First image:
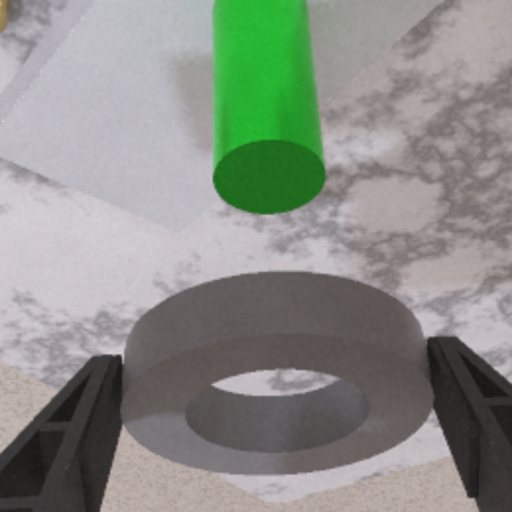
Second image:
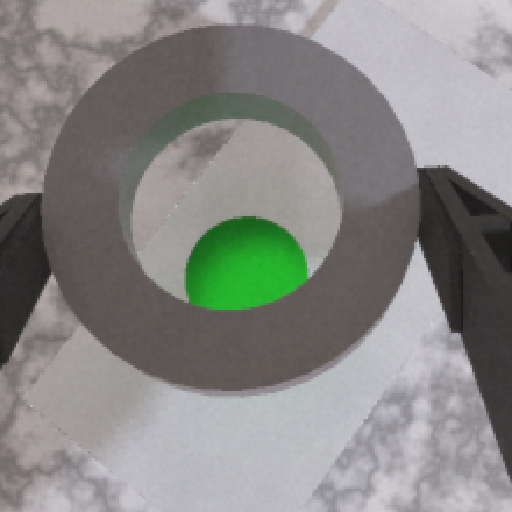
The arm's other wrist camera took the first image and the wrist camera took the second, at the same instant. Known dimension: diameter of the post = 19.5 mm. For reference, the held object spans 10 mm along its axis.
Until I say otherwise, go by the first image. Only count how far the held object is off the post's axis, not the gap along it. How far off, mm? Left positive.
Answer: 1 mm

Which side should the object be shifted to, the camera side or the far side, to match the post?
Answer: The camera side, 1 mm.
